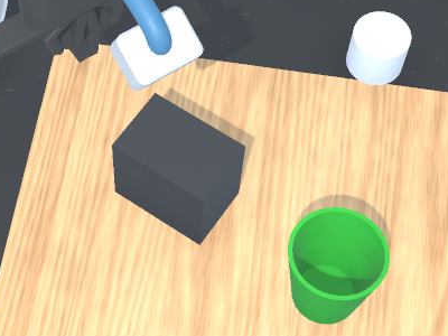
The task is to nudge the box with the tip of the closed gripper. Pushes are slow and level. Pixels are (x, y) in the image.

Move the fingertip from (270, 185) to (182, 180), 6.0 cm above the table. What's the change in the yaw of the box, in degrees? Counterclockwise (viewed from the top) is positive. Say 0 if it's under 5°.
-23

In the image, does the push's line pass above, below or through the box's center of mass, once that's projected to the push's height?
Below it

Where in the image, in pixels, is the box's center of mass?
(177, 169)

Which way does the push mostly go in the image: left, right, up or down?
left
